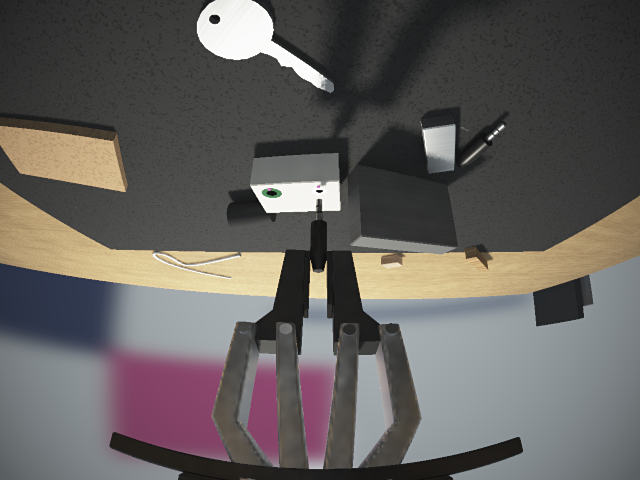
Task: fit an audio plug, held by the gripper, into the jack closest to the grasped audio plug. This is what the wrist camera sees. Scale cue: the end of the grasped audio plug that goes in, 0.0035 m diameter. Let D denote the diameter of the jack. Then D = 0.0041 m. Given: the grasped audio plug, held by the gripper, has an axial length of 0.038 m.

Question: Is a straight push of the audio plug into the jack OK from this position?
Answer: Not yet. Swing the audio plug's rear end 4° farther from the camera, pivoting on its leading end. Move the audio plug 0.0016 m farther from the camera. Then guide it straight in.
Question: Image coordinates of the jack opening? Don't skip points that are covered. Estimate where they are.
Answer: [319, 191]
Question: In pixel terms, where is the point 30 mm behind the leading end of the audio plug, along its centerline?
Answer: [318, 254]
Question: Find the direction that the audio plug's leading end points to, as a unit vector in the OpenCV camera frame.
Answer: [0.01, -0.91, 0.41]
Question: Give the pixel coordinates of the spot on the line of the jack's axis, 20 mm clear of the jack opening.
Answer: [319, 226]
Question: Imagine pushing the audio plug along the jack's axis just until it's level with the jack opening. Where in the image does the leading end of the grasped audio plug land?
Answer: [319, 189]
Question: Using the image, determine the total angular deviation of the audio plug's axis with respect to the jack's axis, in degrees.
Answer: 4°
